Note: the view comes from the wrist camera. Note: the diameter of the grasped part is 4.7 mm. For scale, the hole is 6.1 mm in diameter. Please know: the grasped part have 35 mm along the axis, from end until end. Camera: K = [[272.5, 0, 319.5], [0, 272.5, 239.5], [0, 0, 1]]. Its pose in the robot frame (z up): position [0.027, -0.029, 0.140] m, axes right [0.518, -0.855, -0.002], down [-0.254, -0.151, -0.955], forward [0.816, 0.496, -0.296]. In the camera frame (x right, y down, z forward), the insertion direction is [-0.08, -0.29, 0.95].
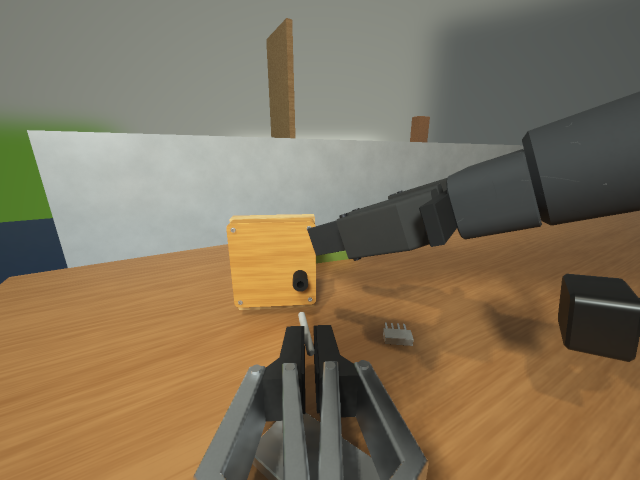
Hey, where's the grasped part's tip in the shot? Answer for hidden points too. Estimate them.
(301, 314)

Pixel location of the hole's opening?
(300, 284)

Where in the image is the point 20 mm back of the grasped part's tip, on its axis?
(306, 334)

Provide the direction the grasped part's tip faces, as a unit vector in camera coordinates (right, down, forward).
[-0.22, -0.37, 0.91]

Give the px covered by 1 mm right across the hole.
1.2

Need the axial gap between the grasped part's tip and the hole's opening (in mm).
42.4

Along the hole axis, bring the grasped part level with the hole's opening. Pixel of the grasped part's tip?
(300, 285)

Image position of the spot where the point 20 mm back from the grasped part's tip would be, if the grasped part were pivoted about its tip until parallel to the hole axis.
(302, 332)

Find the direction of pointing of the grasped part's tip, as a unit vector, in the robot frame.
[0.72, 0.69, 0.08]

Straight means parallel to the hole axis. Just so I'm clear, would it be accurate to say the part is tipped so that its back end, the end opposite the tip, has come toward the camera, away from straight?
No

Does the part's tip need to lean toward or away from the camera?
It needs to lean away from the camera.

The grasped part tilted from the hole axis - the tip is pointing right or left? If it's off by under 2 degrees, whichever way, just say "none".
left

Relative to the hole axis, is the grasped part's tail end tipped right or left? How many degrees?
8 degrees right

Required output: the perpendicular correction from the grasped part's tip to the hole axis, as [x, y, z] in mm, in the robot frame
[0.0, 0.0, 1.0]

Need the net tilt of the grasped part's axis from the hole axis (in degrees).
9
